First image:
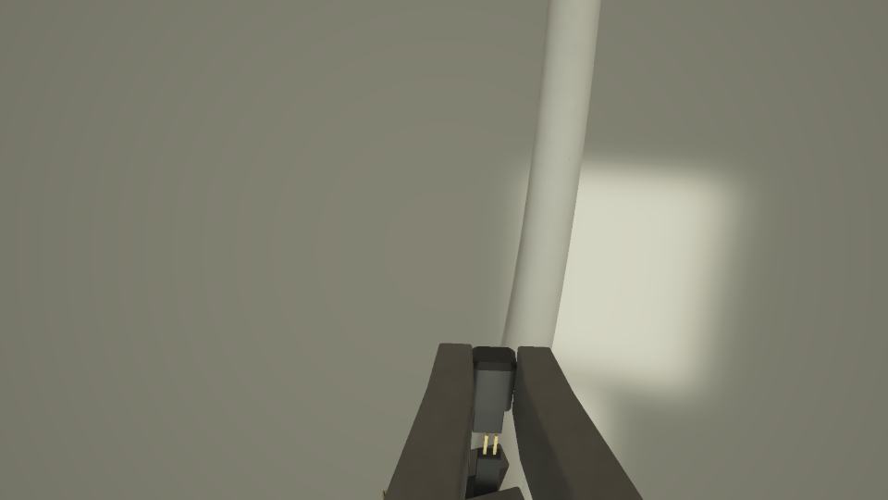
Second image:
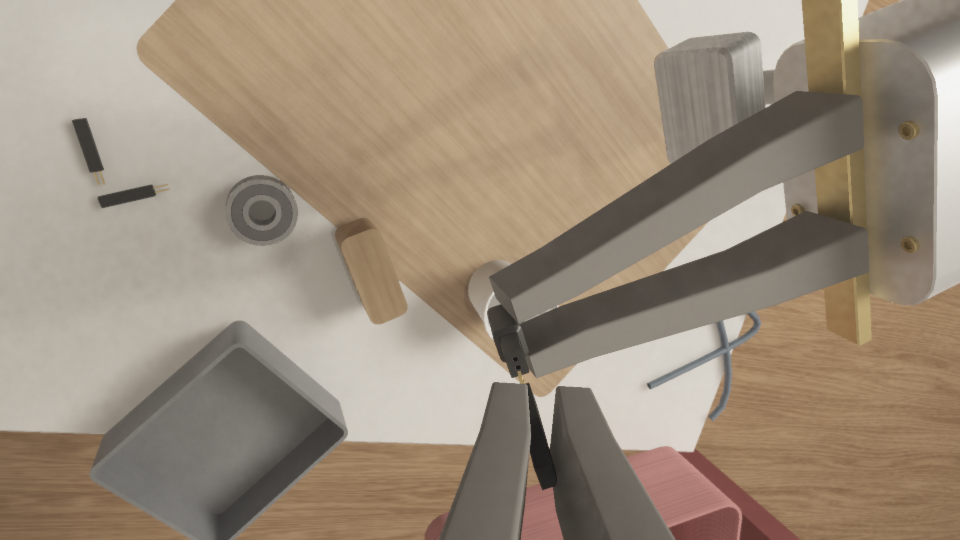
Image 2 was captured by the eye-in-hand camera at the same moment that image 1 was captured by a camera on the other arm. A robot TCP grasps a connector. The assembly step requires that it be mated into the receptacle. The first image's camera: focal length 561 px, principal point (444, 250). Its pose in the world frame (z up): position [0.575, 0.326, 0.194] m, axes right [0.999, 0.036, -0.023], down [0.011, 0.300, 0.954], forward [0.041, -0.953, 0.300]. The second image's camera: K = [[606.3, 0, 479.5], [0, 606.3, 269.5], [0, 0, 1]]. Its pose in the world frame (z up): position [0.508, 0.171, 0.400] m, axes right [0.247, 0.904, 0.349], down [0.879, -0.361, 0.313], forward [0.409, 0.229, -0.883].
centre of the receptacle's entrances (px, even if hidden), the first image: (486, 425)
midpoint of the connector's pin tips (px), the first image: (491, 434)
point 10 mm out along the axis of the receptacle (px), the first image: (483, 451)
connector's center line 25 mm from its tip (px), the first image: (484, 493)
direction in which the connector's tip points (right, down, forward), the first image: [0.03, -0.83, -0.55]
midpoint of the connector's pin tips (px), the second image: (520, 376)
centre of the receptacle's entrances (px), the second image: (516, 363)
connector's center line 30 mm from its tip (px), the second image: (543, 462)
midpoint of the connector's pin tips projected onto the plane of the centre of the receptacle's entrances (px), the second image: (518, 368)
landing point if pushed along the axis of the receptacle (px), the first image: (492, 425)
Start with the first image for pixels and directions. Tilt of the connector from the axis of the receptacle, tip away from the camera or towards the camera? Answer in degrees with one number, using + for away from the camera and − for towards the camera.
-1
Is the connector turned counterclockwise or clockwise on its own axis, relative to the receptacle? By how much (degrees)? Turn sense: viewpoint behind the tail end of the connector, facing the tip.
counterclockwise, 1 degree
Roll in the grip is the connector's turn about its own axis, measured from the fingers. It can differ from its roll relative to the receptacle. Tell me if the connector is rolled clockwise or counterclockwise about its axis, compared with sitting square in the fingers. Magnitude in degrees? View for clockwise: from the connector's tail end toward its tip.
counterclockwise, 21 degrees
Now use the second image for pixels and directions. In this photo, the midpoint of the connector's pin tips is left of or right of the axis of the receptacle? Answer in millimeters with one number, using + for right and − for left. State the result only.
0
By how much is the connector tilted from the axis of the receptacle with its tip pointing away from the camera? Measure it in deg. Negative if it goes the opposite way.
0
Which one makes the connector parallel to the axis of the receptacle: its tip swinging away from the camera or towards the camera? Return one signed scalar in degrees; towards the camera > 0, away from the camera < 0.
0
